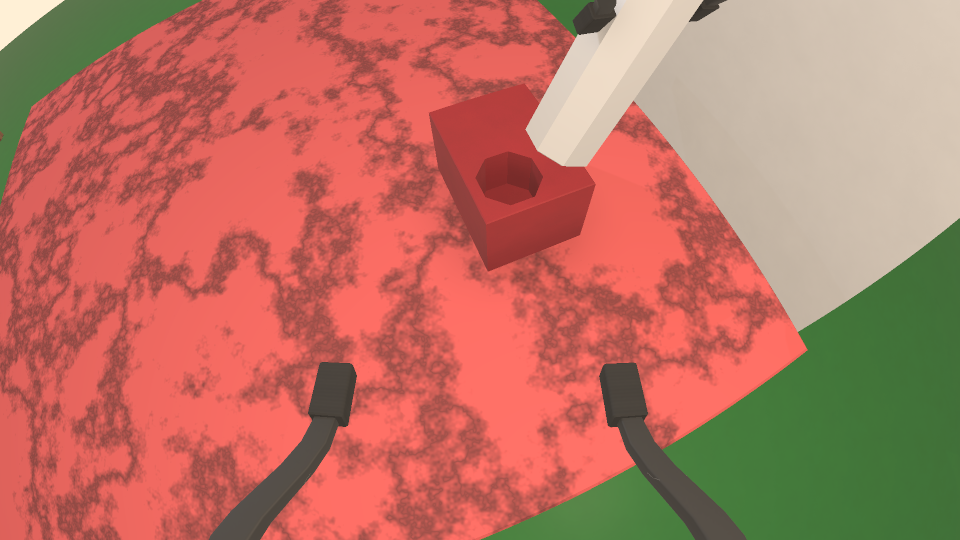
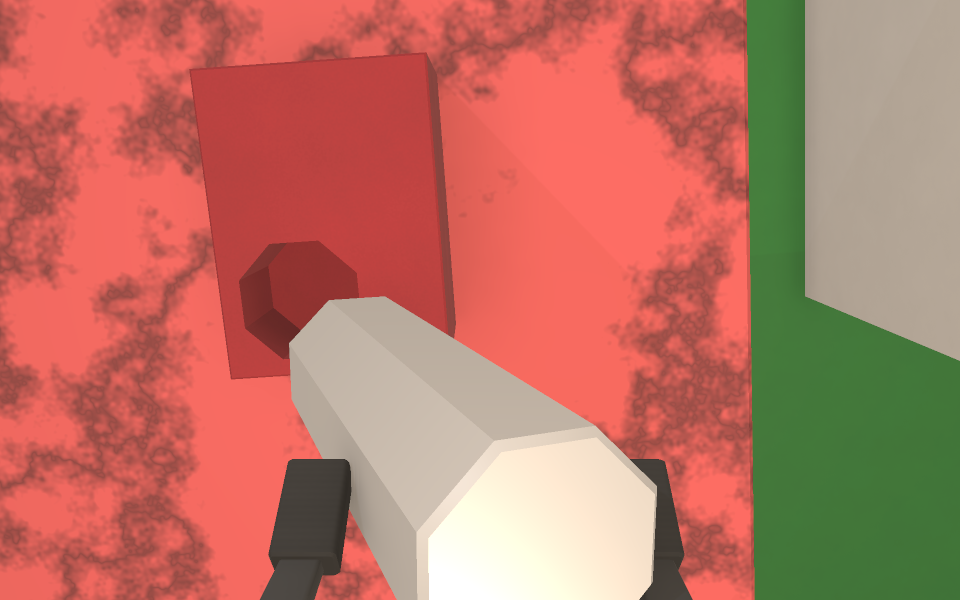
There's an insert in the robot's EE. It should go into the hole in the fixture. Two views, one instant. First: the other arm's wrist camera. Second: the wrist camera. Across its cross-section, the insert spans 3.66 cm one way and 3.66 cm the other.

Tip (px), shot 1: (559, 142)
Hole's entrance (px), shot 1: (509, 177)
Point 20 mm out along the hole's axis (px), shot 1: (510, 155)
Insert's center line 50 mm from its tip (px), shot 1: (605, 69)
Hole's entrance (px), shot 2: (300, 300)
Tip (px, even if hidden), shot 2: (358, 363)
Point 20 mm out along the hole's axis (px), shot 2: (284, 313)
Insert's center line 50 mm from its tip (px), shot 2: (412, 421)
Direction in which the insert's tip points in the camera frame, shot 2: [-0.38, -0.17, 0.91]
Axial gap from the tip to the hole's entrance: 34.4 mm
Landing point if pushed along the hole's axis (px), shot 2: (375, 334)
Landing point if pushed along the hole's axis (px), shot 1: (552, 180)
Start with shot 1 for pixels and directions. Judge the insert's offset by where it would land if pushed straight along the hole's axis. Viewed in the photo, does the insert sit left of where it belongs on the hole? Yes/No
No
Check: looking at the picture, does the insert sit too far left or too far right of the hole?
Too far right
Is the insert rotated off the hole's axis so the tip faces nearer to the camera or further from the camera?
Nearer
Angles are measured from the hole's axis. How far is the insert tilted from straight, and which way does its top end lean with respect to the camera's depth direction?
11 degrees, top end away from the camera
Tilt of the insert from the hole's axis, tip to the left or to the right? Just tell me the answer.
Left
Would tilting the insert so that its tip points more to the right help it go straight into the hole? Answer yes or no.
yes
